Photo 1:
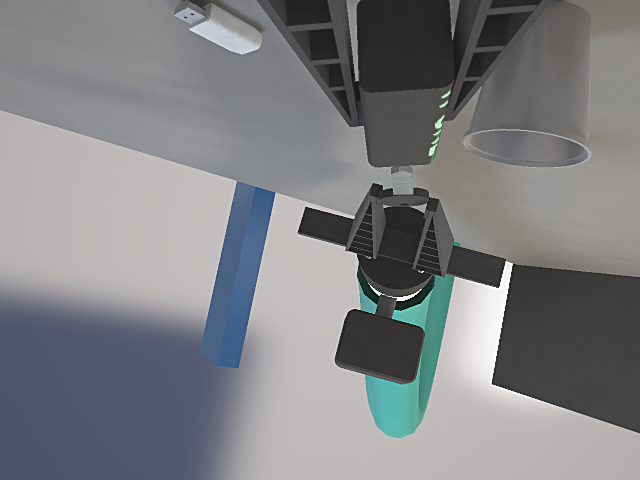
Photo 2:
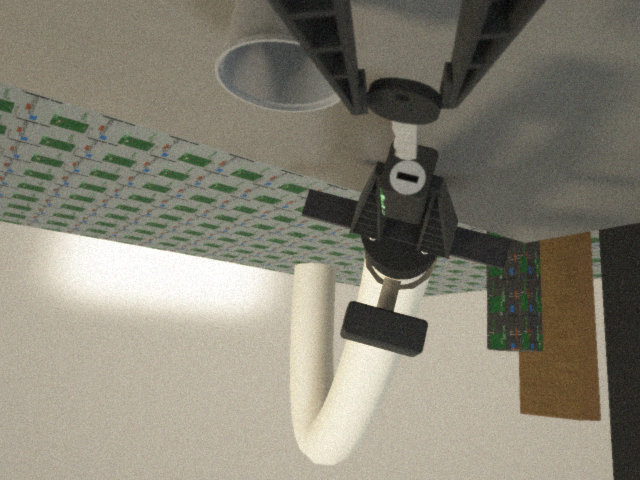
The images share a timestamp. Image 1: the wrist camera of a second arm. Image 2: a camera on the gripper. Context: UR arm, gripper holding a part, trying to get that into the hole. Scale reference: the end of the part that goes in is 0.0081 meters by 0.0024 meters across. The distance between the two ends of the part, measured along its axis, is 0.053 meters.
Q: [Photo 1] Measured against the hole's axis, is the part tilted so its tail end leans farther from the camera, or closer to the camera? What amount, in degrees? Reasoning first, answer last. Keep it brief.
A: Tip at [402, 168]
50 mm back along its center line: [404, 201]
If it were straight, that would be at [399, 204]
The difference has a component of 3.5 px farther from the camera
At about 2.24 px/mm, that's 3.5 / 2.24 = 1.6 mm
Its tail end leans asin(1.6 / 50) = 2° that way, so its tip points closer to the camera
Final answer: 2 degrees farther

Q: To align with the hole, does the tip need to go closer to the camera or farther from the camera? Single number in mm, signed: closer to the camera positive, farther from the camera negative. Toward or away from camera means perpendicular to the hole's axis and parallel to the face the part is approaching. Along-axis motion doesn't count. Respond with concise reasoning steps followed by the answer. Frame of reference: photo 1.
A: Photo 1: tip at [402, 168], hole at [399, 142]
Photo 2: tip at [405, 156], hole at [407, 177]
Let g be the gap along the axis, d the offset away from photo 1's camera, and s the offset to the right in photo 1
s ≈ 1.6 mm
In photo 1 it looks 8.8 mm out along the axis: 0.36 g - 0.93 d + 0.01 s = 8.8
In photo 2 it looks 7.3 mm out along the axis: 0.28 g + 0.96 d + 0.06 s = 7.3
Solving: g = 25.0 mm, d = 0.2 mm
Final answer: +0.2

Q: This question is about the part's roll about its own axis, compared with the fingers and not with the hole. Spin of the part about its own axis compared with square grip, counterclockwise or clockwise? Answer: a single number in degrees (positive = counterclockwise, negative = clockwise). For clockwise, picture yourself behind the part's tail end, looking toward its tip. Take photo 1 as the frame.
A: -15

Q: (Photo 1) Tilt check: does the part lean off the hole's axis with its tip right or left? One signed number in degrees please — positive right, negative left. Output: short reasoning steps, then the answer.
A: Tip at [402, 168]
50 mm back along its center line: [404, 201]
If it were straight, that would be at [399, 204]
The difference has a component of 4.3 px right
At about 2.33 px/mm, that's 4.3 / 2.33 = 1.8 mm
Its tail end leans asin(1.8 / 50) = 2° that way, so its tip points left
Final answer: -2
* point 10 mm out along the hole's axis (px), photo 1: [398, 153]
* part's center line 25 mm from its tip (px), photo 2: [404, 128]
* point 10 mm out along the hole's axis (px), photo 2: [408, 170]
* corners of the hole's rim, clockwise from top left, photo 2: [397, 171], [419, 176], [417, 183], [395, 178]
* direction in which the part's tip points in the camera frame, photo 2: [0.15, 0.20, 0.97]
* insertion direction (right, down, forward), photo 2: [0.12, 0.16, 0.98]
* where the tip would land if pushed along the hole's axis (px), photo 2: [403, 176]
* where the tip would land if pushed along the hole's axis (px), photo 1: [404, 141]
